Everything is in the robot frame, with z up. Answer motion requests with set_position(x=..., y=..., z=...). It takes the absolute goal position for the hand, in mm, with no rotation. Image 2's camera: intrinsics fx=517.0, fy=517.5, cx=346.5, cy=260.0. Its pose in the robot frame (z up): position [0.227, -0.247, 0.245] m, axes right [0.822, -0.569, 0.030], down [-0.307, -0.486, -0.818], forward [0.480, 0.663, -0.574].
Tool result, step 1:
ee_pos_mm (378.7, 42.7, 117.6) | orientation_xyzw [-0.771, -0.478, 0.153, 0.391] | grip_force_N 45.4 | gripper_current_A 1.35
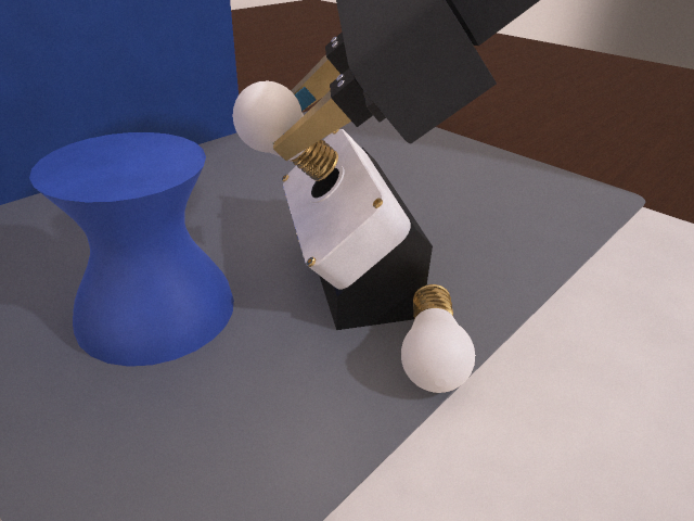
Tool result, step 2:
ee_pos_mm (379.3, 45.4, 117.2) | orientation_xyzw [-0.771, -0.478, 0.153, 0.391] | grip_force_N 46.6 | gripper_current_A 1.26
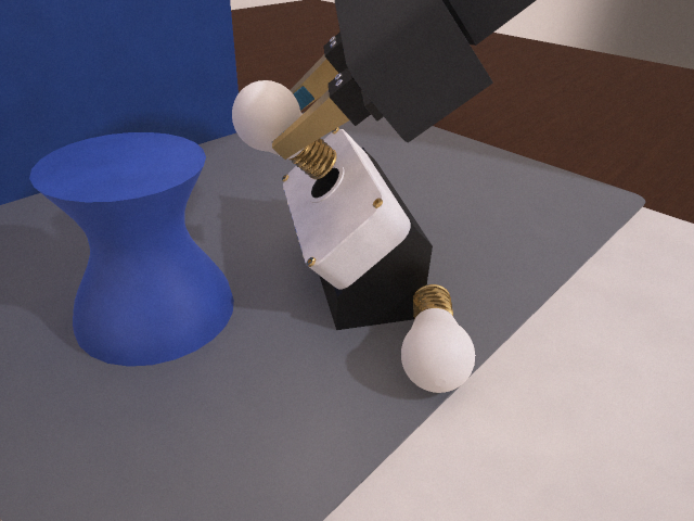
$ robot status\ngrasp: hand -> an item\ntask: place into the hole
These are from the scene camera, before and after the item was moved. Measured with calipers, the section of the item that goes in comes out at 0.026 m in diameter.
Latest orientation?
[-0.771, -0.478, 0.153, 0.391]

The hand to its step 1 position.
set_position(x=378.7, y=42.7, z=117.6)

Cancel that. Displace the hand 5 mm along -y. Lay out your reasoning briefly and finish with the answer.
Now at (379.3, 45.4, 117.2)
Move by (0.0, -5.0, 0.0)
x: 379.3 + 0.0 = 379.3
y: 45.4 - 5.0 = 40.4
z: 117.2 + 0.0 = 117.2
So: set_position(x=379.3, y=40.4, z=117.2)
